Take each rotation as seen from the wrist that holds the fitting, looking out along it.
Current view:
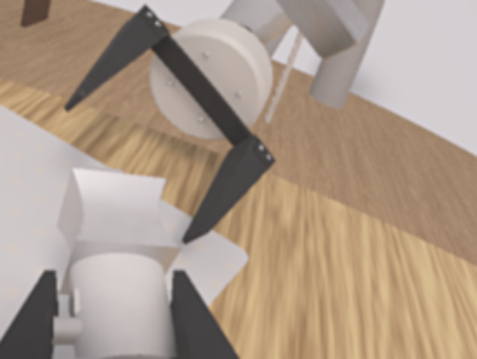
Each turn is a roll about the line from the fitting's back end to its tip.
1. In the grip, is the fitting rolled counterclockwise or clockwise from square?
clockwise
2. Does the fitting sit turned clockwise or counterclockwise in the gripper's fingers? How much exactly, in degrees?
clockwise, 15°
